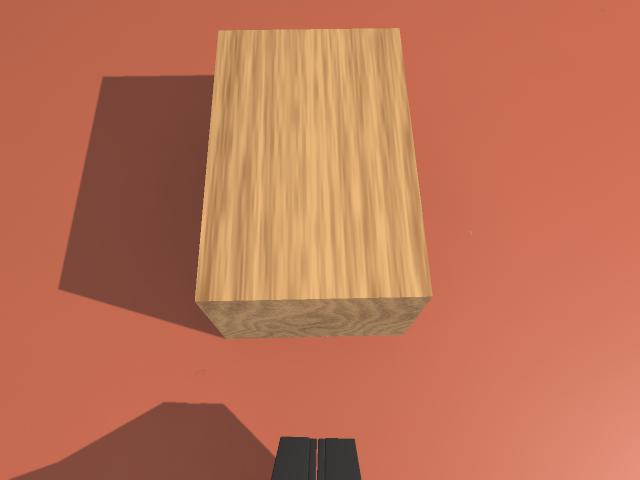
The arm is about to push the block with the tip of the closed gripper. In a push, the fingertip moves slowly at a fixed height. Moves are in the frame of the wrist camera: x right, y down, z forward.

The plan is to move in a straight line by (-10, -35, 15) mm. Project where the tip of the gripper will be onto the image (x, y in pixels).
(269, 280)

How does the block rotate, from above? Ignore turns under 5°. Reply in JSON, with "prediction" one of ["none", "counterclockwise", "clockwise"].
{"prediction": "clockwise"}
